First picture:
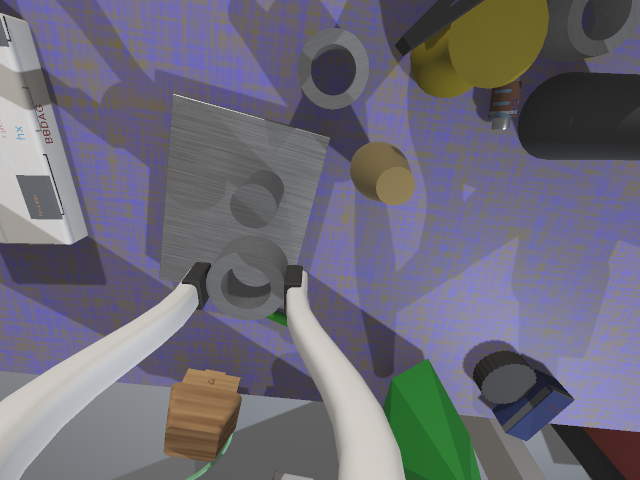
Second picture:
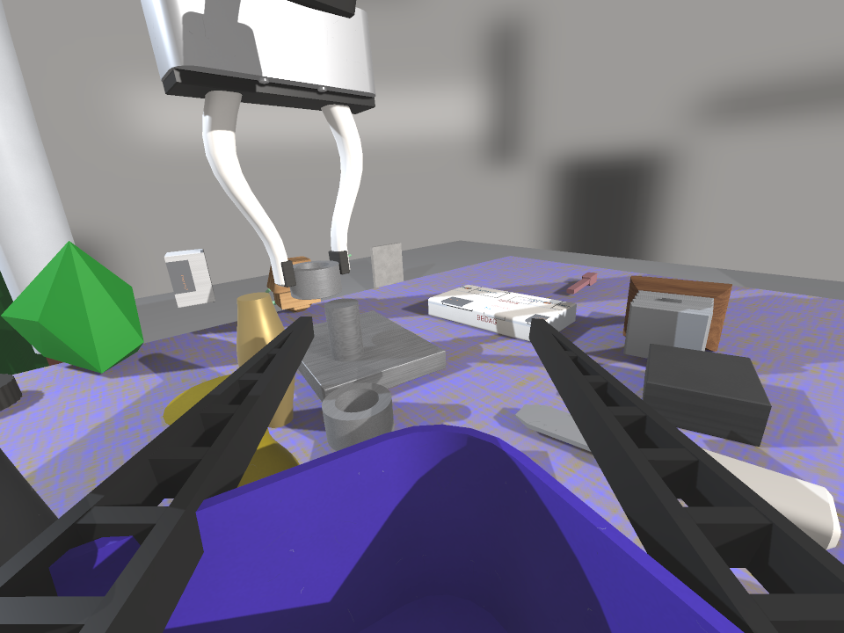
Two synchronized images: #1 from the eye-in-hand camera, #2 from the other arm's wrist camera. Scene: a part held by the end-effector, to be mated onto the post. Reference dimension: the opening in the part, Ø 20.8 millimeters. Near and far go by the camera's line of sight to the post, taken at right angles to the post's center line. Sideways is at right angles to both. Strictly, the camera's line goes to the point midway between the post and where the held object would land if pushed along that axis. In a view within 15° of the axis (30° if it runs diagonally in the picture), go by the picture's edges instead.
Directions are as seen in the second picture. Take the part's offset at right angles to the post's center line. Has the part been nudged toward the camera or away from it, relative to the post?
Away from it

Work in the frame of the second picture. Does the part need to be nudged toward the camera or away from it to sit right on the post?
Toward it

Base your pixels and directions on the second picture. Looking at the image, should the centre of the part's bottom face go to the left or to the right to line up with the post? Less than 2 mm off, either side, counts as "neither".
Right

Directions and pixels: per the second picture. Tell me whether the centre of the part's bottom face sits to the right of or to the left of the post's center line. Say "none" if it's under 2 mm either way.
Left

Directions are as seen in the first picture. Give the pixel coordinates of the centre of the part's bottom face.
(254, 267)

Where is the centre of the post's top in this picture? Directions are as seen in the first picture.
(253, 206)

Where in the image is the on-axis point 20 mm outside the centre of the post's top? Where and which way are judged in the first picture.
(243, 221)

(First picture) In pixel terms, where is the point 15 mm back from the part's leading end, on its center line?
(247, 284)

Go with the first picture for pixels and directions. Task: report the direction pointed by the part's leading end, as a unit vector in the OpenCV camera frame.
[-0.01, -0.38, 0.92]

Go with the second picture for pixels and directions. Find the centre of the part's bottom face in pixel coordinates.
(317, 292)

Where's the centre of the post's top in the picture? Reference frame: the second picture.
(341, 303)

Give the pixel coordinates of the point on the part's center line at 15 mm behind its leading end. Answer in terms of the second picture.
(313, 270)

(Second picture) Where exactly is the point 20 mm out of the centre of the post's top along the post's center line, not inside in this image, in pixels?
(337, 271)

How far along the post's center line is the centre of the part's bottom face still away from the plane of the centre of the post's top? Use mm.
1.9 mm

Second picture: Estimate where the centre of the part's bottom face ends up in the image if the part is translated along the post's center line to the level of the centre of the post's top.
(317, 295)

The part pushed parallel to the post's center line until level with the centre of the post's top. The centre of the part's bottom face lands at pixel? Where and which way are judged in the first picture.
(254, 265)
